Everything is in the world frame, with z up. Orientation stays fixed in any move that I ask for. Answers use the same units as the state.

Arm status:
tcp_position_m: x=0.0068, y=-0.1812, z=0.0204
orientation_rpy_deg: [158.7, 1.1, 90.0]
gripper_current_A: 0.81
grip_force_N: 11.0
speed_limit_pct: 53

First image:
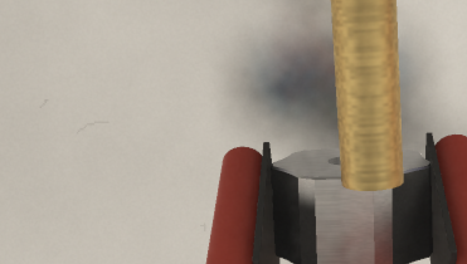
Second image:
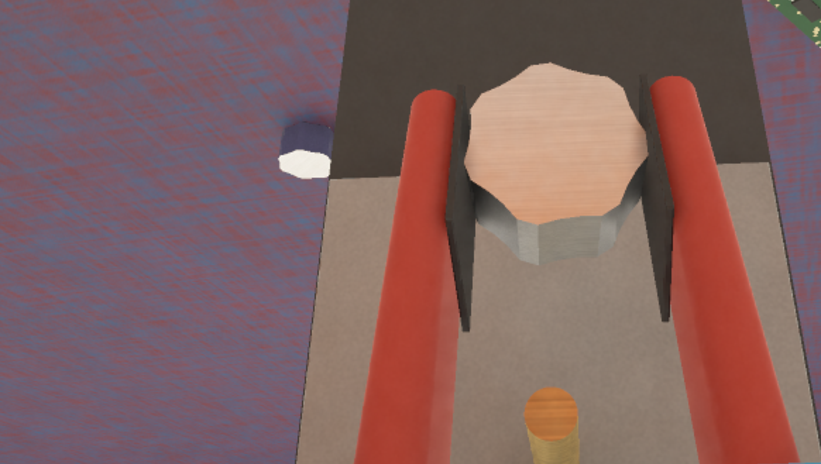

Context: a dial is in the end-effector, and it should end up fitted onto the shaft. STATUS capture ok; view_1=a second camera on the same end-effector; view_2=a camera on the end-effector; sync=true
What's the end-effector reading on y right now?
-0.1812
